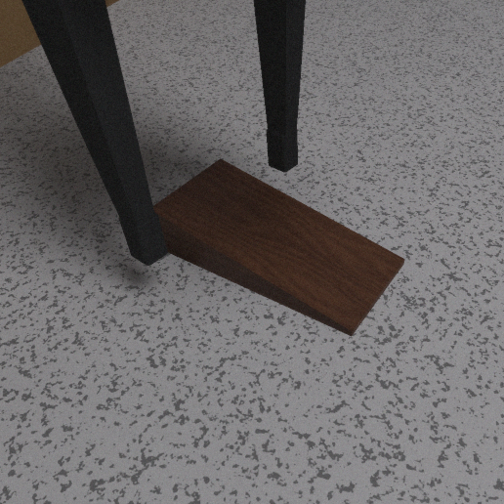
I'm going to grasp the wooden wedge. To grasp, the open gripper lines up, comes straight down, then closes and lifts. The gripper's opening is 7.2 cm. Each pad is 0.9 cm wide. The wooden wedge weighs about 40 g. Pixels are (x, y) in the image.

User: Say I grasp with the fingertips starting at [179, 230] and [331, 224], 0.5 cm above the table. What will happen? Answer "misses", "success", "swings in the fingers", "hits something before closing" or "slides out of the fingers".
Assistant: hits something before closing
